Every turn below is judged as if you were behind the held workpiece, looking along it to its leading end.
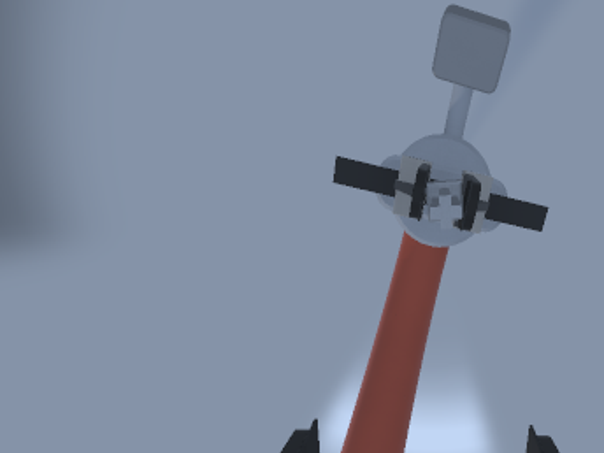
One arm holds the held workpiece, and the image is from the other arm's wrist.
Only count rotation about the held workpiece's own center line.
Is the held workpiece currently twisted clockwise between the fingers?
Yes
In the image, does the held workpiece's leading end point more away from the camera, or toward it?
Toward
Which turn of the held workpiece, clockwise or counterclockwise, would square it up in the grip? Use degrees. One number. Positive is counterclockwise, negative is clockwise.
16
